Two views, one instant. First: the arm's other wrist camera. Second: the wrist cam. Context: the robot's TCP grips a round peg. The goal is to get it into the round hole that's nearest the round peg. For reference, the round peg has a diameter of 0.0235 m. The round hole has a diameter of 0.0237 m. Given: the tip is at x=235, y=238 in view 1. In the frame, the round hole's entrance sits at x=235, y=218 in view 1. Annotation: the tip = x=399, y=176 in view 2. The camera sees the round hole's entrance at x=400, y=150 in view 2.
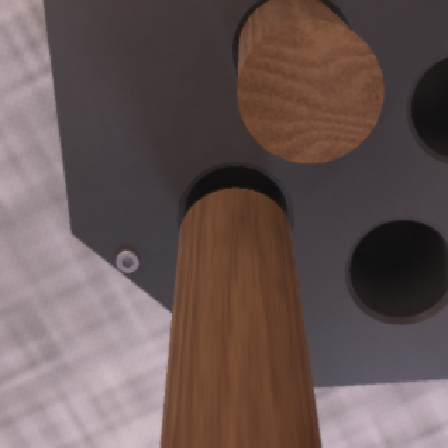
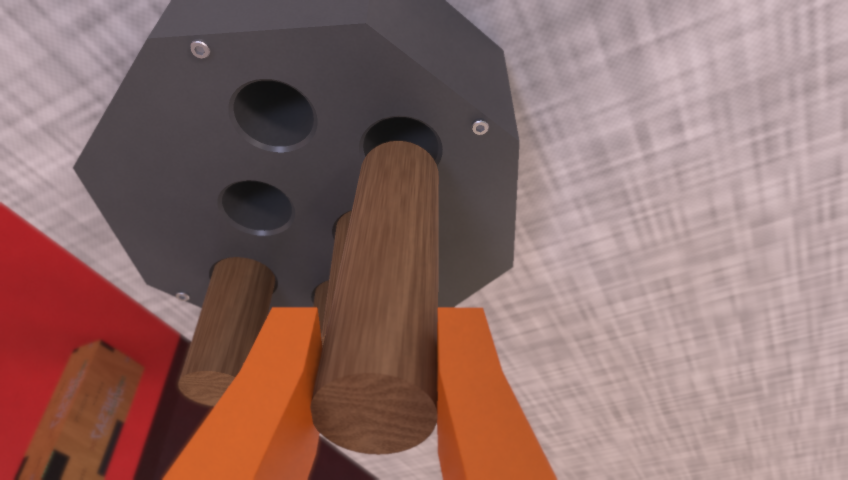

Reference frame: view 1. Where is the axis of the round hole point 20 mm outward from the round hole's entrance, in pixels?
x=234, y=251
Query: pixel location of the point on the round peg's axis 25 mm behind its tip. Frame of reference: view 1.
x=237, y=309
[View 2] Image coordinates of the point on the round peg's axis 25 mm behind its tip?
x=394, y=223
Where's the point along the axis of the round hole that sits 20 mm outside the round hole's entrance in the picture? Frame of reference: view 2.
x=398, y=193
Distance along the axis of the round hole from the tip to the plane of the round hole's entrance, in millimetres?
12 mm
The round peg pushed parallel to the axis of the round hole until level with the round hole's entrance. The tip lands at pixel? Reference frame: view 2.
x=400, y=150
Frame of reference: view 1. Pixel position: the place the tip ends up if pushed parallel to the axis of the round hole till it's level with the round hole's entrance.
x=236, y=218
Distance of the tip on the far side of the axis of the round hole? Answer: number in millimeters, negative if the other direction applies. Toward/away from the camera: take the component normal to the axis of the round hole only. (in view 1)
0
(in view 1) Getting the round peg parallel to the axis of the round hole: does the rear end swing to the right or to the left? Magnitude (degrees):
left, 2°
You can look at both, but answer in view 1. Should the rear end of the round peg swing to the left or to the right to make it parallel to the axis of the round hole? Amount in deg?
left, 2°
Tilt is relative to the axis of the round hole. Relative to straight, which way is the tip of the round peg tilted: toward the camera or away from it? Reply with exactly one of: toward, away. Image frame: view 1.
toward
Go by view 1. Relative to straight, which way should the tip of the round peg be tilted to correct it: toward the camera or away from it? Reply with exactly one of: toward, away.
away
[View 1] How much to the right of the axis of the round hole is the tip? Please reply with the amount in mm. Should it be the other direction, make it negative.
0
